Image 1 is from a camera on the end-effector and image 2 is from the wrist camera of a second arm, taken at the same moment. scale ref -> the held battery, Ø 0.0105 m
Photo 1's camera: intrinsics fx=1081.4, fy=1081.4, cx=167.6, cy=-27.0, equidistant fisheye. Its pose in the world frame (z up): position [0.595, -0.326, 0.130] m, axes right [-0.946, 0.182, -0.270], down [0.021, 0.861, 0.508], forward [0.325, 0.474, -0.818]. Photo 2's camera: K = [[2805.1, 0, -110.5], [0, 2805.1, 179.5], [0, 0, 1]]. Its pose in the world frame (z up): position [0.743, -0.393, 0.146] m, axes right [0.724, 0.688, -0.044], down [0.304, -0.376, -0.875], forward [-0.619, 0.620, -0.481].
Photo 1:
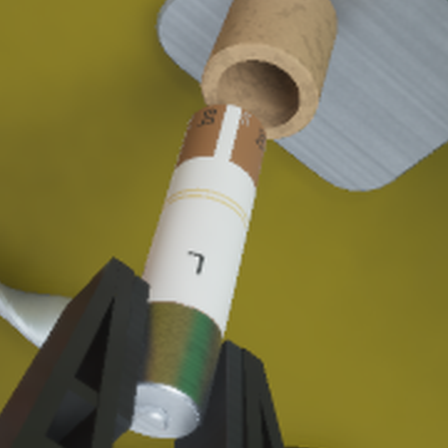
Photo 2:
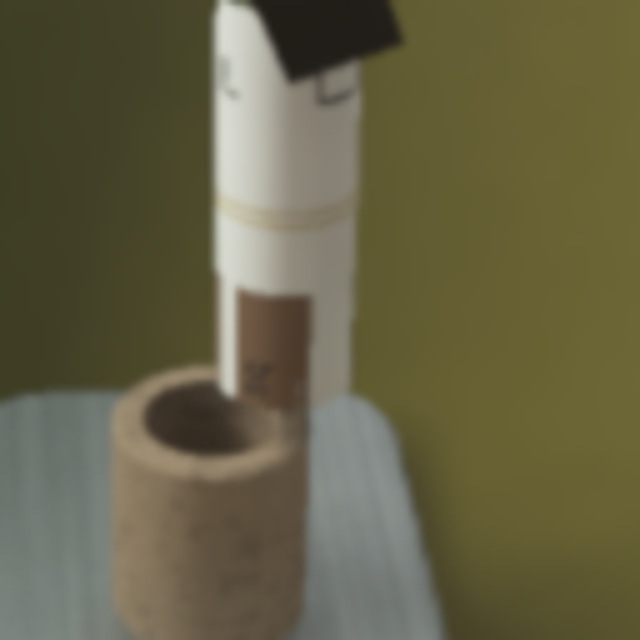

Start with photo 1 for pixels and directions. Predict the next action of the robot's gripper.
Swing the held battery's rear end 4 deg left, pivoting on its tip. Shift the held battery 2.2 mm right and 5.2 mm closer to the camera. Then push it straight in.
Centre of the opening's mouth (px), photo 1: x=258, y=94
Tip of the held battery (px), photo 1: x=227, y=132
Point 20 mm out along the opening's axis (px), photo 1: x=223, y=197
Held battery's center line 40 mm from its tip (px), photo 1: x=161, y=382
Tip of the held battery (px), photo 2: x=284, y=381
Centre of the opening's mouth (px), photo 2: x=211, y=418
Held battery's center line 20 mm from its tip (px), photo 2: x=287, y=149
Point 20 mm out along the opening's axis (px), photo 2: x=214, y=197
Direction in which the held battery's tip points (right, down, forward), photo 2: [0.04, 0.91, 0.42]
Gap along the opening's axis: 3.2 mm
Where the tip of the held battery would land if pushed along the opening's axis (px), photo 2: x=283, y=415
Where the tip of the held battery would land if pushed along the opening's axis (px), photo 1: x=232, y=118
